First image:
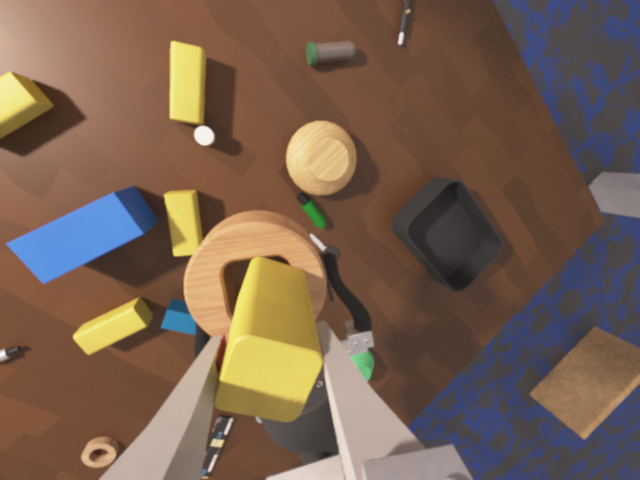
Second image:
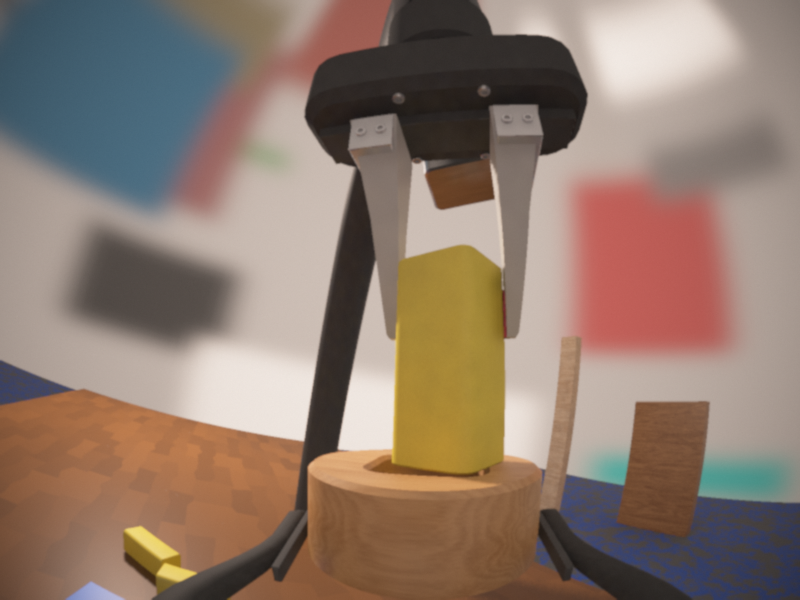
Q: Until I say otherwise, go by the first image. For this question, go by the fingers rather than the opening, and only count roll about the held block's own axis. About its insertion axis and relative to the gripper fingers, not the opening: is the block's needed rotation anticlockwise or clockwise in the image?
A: anticlockwise
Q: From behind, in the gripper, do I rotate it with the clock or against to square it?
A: against
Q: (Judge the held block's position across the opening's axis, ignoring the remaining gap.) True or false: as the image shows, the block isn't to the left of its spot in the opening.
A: True
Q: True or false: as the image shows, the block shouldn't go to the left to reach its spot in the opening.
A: False
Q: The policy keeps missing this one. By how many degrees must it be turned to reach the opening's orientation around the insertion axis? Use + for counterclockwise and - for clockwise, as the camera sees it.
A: 26.0°
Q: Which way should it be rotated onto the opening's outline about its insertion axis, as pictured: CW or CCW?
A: CCW
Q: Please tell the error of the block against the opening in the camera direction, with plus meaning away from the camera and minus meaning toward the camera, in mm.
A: -2 mm
